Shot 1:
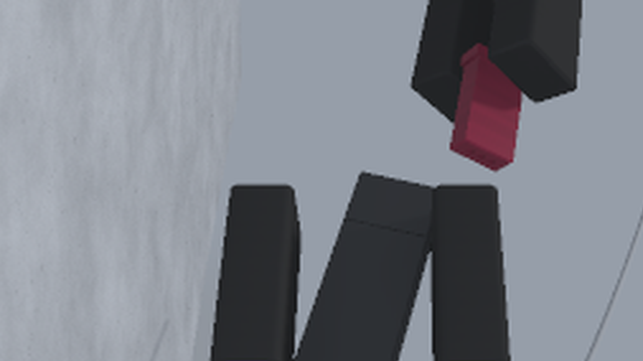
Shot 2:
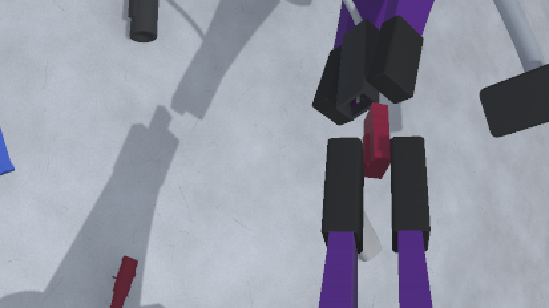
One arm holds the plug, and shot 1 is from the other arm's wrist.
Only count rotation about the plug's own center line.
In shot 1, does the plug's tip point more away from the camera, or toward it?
toward
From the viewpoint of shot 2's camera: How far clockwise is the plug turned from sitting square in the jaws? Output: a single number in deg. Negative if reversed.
+18
